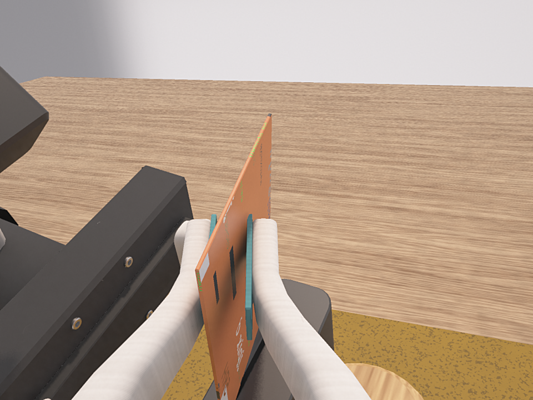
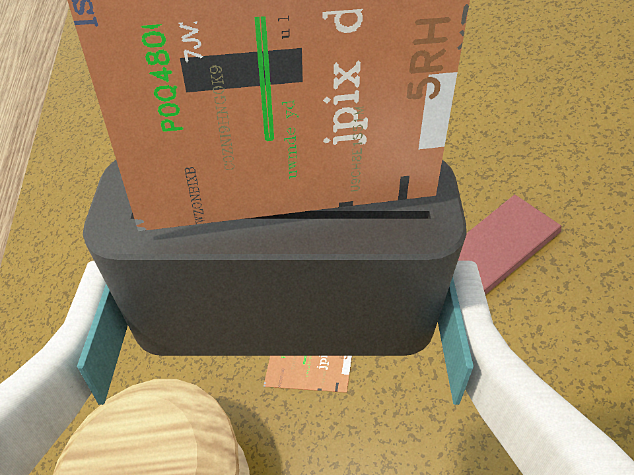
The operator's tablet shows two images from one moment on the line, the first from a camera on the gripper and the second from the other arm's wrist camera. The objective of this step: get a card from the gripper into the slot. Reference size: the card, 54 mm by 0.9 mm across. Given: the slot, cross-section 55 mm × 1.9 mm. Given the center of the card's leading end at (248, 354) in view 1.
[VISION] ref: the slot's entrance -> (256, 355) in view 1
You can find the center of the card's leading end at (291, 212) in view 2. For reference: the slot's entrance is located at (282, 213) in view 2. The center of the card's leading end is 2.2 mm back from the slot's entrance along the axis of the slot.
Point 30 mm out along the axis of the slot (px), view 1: (242, 306)
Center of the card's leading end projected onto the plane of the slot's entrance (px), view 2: (292, 220)
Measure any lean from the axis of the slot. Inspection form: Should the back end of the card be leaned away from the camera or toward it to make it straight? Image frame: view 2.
The back end should be leaned 8° toward the camera.
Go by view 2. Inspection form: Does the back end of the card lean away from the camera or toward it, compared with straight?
The back end leans 8° away from the camera.
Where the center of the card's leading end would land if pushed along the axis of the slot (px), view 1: (249, 357)
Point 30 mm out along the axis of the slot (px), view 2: (272, 74)
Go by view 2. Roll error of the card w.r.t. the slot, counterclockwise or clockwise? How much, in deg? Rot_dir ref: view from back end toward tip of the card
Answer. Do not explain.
10° counterclockwise
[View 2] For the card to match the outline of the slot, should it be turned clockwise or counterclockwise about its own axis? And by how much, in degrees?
10° clockwise
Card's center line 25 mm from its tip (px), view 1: (246, 318)
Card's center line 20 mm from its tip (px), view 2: (286, 114)
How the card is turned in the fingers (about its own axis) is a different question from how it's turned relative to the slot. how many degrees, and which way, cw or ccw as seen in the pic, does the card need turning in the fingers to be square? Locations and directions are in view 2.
16° ccw
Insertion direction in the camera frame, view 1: [0.13, 0.74, 0.66]
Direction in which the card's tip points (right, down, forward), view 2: [0.01, 0.74, 0.68]
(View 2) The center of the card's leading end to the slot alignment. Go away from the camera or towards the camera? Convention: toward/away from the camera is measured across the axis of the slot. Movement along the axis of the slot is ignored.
Away
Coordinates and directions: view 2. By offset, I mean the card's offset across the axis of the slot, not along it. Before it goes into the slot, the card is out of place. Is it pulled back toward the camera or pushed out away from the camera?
Pulled back
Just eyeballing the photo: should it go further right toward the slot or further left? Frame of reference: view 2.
It should go further left.
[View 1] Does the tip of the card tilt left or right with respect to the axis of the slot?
Left
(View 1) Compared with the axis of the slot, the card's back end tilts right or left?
Right
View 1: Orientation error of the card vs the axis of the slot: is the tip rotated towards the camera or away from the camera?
Away
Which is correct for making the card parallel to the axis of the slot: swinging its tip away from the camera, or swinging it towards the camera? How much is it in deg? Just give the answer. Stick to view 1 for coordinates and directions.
5° towards
